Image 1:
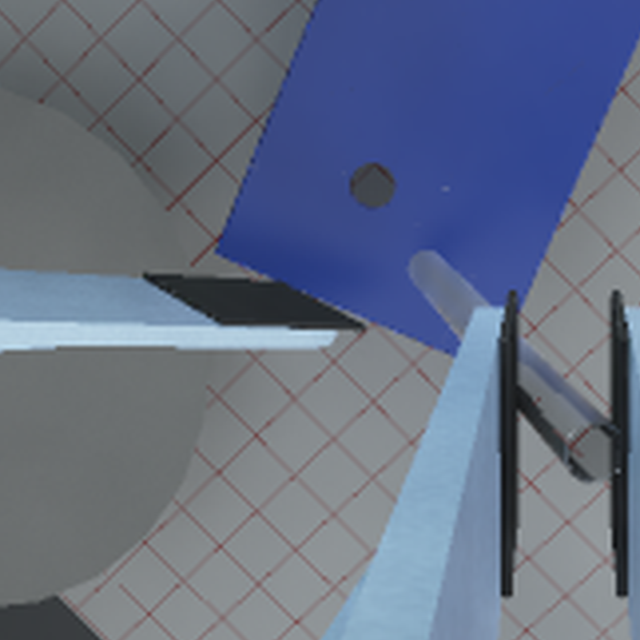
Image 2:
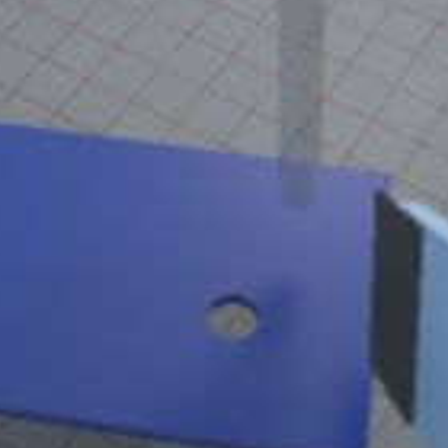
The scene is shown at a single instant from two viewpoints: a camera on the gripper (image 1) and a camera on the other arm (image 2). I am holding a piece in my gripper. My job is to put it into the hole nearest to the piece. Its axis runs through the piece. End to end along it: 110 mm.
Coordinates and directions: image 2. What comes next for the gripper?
Swing the piece's rear end 5° right and 11° towards the camera, pivoting on its tip. Move the piece 6.6 mm left and 12.6 mm towards the camera. Then slide it straight in.

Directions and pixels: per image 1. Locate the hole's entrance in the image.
[372, 185]

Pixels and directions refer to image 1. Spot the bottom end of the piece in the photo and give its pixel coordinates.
[426, 268]

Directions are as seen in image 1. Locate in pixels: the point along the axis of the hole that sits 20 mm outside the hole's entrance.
[356, 200]

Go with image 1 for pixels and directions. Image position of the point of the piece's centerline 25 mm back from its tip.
[450, 295]

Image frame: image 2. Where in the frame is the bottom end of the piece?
[298, 195]

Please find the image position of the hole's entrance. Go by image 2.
[233, 316]

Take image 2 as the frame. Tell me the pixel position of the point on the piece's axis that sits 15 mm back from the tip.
[300, 105]

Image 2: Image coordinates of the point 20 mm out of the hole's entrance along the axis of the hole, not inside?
[242, 230]

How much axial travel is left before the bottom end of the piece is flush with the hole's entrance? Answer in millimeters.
11.8 mm

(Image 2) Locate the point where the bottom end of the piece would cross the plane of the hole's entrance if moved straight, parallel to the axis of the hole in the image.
[291, 246]

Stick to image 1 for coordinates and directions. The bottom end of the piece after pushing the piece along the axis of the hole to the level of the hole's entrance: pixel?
[432, 256]
